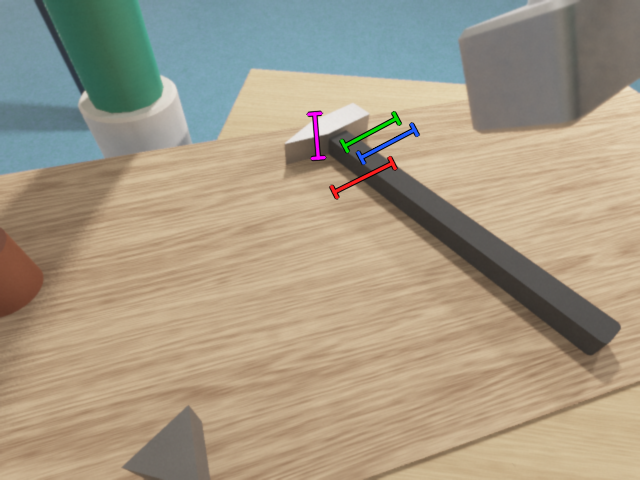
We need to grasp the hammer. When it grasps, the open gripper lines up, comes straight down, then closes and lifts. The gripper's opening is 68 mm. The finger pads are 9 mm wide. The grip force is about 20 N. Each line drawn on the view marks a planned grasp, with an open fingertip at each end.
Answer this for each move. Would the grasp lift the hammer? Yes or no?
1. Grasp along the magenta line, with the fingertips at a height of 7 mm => Yes
